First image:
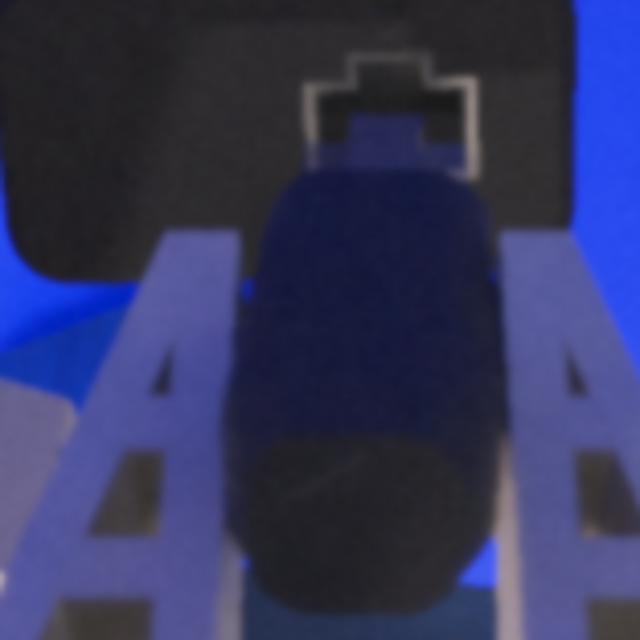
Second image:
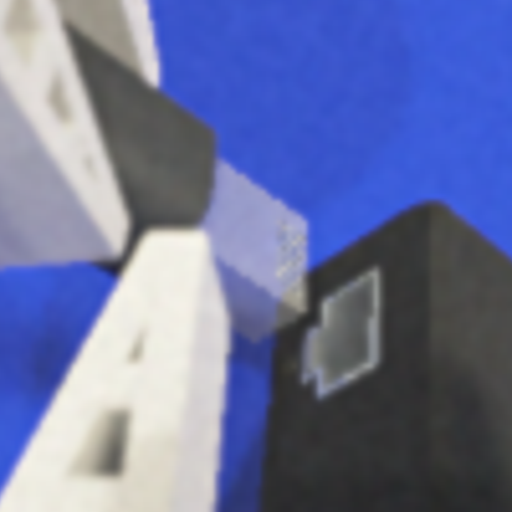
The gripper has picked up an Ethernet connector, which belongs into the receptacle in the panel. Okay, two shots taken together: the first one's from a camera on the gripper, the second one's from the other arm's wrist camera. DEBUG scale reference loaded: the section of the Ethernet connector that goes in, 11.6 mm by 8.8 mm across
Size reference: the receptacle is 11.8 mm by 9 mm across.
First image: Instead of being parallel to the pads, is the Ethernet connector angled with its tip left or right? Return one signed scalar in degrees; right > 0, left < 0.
2
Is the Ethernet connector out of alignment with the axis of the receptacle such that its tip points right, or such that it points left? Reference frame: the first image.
Right
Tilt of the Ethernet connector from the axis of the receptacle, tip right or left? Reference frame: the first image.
Right
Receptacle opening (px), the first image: [391, 131]
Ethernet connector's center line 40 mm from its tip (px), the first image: [361, 452]
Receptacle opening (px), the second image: [348, 331]
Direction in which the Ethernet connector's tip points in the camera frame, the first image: [0.04, -0.42, 0.91]
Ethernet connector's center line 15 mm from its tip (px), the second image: [167, 204]
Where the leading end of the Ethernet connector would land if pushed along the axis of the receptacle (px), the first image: [385, 141]
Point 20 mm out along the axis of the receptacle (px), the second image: [202, 228]
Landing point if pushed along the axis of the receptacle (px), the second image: [353, 332]
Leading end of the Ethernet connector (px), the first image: [386, 185]
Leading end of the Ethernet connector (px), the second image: [283, 282]
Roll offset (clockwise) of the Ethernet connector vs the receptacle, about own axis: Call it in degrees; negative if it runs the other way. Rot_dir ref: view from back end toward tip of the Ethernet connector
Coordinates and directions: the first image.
2
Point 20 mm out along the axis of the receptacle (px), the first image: [396, 224]
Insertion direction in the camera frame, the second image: [0.65, 0.50, 0.57]
